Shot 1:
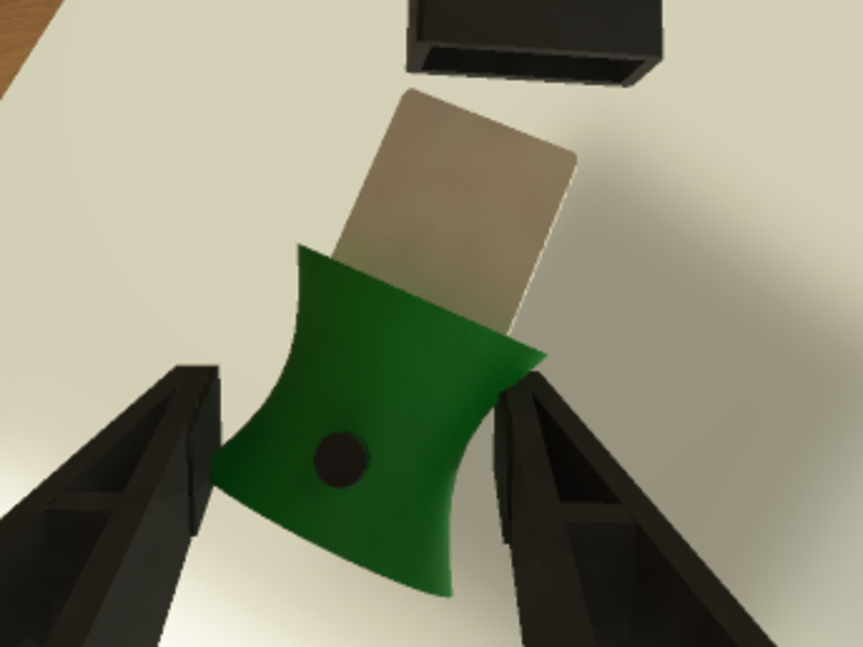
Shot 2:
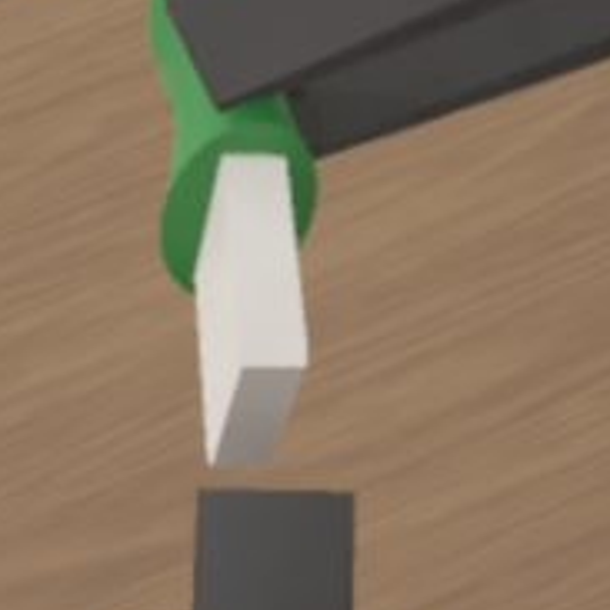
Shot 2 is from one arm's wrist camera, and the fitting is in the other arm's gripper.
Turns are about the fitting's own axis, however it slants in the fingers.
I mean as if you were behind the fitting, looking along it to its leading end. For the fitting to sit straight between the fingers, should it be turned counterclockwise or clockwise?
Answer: clockwise
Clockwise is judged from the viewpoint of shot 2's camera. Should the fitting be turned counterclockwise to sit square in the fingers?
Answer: yes
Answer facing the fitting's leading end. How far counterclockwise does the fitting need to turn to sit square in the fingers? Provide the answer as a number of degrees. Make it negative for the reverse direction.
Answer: 7.7
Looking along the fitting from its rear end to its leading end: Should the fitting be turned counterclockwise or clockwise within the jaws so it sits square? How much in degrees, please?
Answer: clockwise, 7.7°
